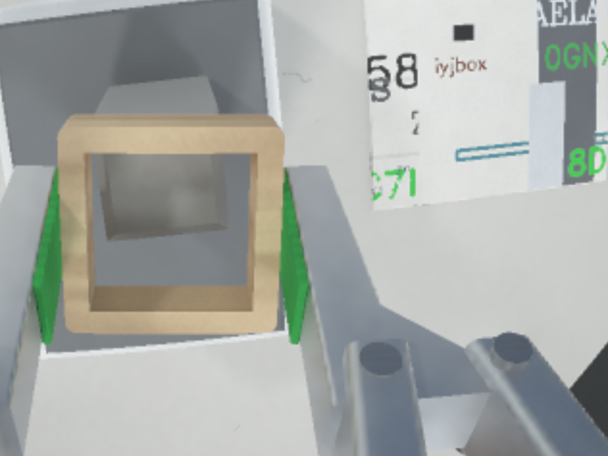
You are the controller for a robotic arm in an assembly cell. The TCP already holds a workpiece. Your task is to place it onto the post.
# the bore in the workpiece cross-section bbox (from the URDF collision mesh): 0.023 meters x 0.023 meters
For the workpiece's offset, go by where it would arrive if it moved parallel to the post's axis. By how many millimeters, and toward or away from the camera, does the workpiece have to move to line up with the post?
3.7 mm toward the camera.
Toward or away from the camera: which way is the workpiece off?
Away from the camera
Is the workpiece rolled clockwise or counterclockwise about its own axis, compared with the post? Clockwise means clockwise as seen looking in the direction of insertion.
clockwise
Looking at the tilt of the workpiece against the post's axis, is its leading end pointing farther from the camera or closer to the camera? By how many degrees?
0°
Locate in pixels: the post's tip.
(161, 179)
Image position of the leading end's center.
(171, 214)
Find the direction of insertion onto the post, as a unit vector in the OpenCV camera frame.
[0.00, -0.18, 0.98]
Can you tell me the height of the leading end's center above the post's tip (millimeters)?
5.5 mm
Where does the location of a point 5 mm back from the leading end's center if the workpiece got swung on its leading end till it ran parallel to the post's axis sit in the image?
(171, 225)
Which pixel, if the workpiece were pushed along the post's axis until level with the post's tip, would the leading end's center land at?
(171, 203)
